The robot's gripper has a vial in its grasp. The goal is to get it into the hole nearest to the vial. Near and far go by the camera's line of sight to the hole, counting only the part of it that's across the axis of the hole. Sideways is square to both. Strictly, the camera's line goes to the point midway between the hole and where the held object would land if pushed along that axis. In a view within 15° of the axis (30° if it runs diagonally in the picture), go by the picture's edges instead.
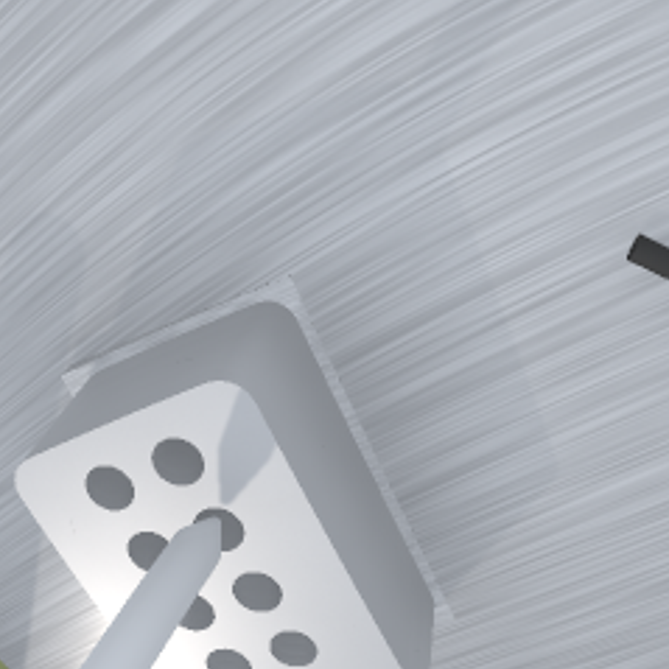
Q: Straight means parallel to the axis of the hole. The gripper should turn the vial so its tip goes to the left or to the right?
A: So the tip goes to the left.

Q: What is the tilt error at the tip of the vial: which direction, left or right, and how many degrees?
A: Right, 8°

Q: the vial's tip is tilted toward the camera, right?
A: yes

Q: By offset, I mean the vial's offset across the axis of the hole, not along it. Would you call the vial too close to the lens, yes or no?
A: Yes
